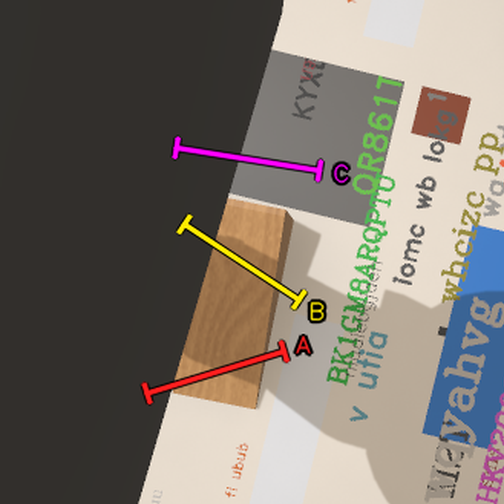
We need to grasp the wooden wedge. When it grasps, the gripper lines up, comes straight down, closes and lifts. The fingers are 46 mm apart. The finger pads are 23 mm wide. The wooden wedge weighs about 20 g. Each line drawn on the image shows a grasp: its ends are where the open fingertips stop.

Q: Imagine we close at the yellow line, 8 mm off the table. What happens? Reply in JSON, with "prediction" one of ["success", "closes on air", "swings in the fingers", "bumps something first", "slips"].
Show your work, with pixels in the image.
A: Open fingertips: [184, 224] and [299, 299]
Way in: clear.
The fingers overlap it by 24 mm from their tips.
Width at the pads: 39 mm
Once gripped, the pads press on it head-on.
Weight: about 20 g
Center of mass: [234, 279], 8 mm horizontally from the middle of where it's gripped
The pads can hold that.
Answer: {"prediction": "success"}
